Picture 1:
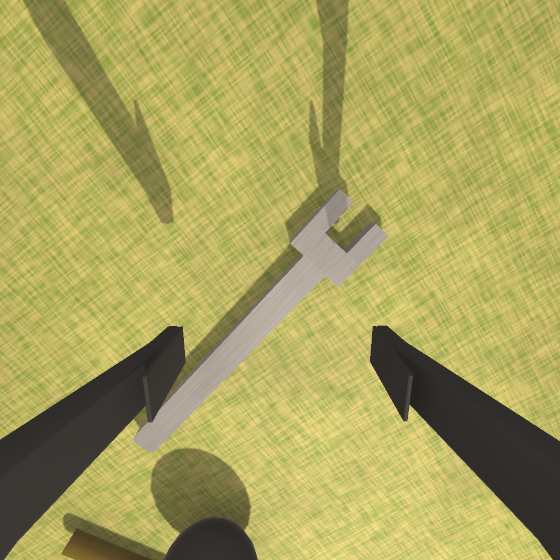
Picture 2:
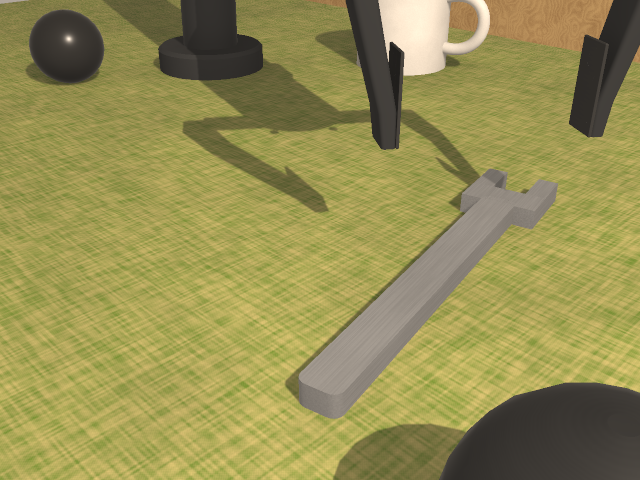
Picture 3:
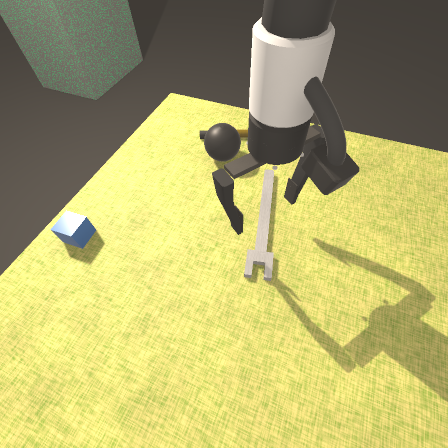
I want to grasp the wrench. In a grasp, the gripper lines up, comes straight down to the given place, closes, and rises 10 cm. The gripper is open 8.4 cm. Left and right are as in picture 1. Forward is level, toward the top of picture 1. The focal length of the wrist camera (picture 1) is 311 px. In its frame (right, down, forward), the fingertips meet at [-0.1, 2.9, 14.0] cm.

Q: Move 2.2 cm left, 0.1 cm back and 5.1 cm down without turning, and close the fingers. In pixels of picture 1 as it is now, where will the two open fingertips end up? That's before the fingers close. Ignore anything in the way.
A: [173, 307] and [311, 307]

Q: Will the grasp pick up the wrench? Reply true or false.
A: true

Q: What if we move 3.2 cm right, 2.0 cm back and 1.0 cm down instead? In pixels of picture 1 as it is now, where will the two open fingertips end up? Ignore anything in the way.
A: [257, 371] and [426, 371]

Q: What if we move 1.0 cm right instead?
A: [205, 344] and [392, 343]

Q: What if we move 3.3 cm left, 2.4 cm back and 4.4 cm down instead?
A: [153, 347] and [292, 346]

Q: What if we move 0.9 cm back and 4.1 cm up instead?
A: [150, 425] and [404, 424]
